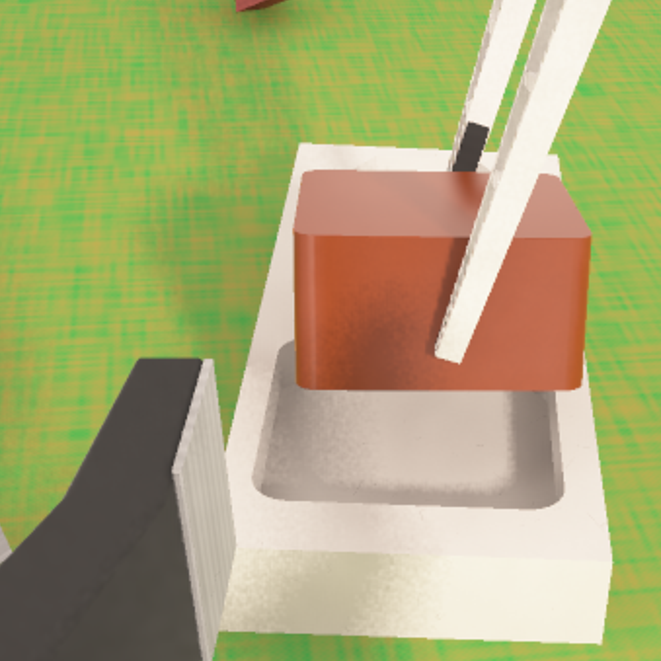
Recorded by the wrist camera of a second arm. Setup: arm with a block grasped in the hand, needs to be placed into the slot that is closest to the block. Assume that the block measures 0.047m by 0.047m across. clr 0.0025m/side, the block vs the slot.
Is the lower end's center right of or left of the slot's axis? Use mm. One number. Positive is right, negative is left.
3.4

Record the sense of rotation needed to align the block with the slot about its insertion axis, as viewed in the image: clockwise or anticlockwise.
clockwise

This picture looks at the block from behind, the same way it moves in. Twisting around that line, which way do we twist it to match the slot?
Clockwise.

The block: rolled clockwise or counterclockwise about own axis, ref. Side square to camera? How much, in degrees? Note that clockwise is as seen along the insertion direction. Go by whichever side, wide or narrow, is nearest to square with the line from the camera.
Counterclockwise, 3°

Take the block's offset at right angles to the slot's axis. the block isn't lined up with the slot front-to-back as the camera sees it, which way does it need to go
forward, toward the camera

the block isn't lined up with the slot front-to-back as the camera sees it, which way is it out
back, away from the camera

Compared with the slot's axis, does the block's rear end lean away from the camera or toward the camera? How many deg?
Away, 12°

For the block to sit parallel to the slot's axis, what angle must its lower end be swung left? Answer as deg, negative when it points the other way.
1

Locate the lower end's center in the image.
[434, 343]

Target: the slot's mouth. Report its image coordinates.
[412, 416]

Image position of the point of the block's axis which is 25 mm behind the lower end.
[437, 203]

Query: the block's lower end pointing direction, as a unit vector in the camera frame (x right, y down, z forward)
[-0.03, 0.92, 0.38]

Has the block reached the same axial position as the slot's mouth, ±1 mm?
No

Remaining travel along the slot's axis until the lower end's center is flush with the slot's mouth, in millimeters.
11.9 mm

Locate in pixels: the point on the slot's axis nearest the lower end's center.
[414, 359]

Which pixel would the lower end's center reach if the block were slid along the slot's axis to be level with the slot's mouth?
[431, 399]

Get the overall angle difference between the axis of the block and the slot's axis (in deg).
12°
